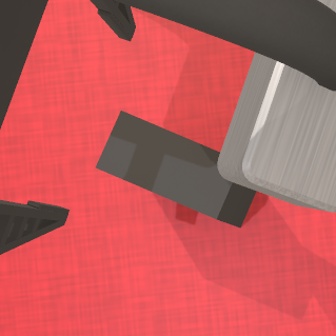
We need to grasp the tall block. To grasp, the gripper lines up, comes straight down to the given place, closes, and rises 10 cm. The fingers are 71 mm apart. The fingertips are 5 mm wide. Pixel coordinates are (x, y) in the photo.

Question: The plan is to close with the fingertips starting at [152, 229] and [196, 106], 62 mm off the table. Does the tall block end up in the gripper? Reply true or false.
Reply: true
